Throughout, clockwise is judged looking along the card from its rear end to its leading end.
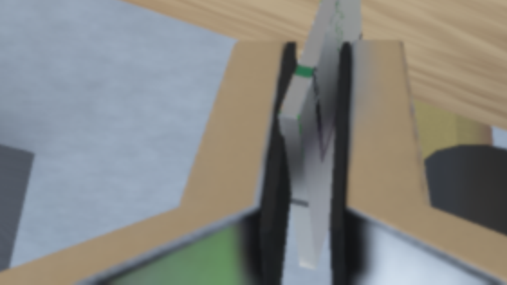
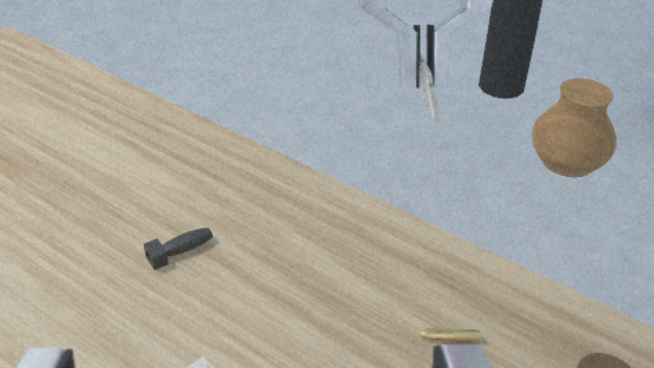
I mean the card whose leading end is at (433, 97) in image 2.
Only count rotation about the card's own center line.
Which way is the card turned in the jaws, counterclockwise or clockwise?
clockwise
